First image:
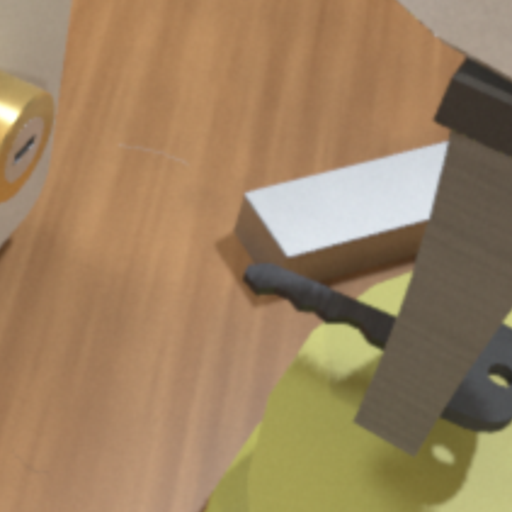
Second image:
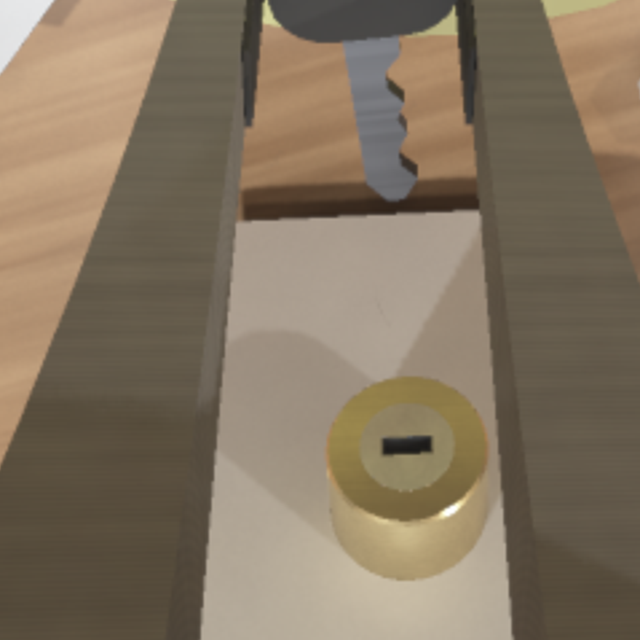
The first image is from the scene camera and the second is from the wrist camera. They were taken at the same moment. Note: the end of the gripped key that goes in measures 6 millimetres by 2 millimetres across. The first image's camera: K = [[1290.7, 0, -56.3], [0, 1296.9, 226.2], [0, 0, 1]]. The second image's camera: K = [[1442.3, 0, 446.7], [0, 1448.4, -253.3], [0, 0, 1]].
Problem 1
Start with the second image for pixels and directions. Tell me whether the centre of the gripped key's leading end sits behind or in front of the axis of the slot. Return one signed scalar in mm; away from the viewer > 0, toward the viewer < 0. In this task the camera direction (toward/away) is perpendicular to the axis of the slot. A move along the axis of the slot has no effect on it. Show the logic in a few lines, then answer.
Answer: The second image: tip at (396,193), slot at (407,445)
The first image: tip at (245,272), slot at (24,149)
Let g be the gap along the axis, d the offset away from the second image's camera, and s the offset to the right in the second image
s ≈ -0.1 mm
In the second image it looks 25.8 mm out along the axis: 0.57 g + 0.82 d = 25.8
In the first image it looks 39.8 mm out along the axis: 0.94 g + 0.25 d - 0.22 s = 39.8
Solving: g = 41.6 mm, d = 2.5 mm
Final answer: 2.5

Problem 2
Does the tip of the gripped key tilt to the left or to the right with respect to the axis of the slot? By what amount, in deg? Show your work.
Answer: Tip at (396,193)
20 mm back along its center line: (375,59)
If it were straight, that would be at (390,58)
The difference has a component of 15.4 px to the left
At about 9.39 px/mm, that's 15.4 / 9.39 = 1.6 mm
Its rear end leans asin(1.6 / 20) = 5° that way, so its tip points to the right
Final answer: 5° right
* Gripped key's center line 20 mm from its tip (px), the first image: (368,324)
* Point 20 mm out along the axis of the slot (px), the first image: (128,201)
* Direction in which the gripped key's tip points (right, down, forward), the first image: [-0.87, -0.39, 0.31]
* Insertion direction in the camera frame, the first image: [-0.83, -0.44, 0.35]
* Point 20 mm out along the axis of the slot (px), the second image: (402,339)
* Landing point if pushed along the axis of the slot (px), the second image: (405,425)
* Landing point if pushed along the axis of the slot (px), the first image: (23,161)
